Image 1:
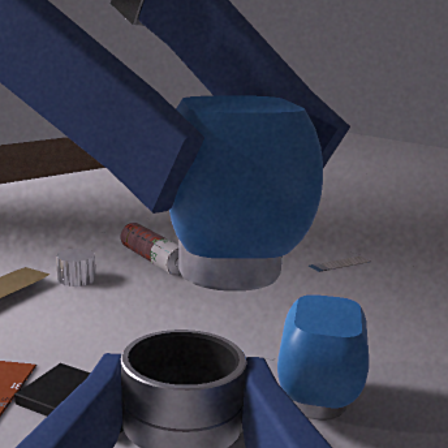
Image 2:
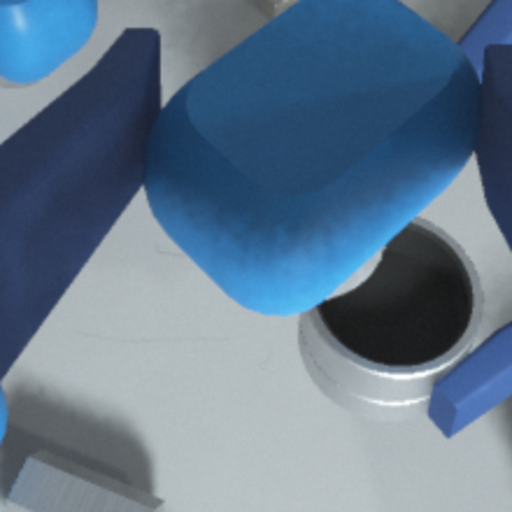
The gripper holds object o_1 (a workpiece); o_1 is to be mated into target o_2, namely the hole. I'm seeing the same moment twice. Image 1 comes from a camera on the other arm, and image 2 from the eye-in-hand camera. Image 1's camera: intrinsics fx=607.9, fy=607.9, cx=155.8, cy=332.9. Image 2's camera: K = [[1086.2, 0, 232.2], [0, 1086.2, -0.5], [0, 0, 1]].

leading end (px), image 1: (229, 273)
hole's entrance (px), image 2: (392, 289)
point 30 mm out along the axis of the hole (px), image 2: (411, 213)
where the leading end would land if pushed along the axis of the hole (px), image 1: (225, 336)
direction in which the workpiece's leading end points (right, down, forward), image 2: [0.00, 0.66, 0.75]
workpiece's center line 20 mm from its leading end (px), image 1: (233, 206)
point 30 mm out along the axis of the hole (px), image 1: (185, 259)
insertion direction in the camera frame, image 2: [0.00, 0.66, 0.75]
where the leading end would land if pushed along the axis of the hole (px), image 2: (300, 282)
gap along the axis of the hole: 21.1 mm
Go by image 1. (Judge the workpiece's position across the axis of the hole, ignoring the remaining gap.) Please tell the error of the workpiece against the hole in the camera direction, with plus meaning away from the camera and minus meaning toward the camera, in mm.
+14.2 mm
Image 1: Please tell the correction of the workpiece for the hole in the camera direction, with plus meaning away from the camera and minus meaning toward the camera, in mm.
-14.2 mm
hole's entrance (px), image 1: (183, 356)
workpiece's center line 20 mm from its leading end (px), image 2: (312, 173)
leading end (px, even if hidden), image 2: (306, 230)
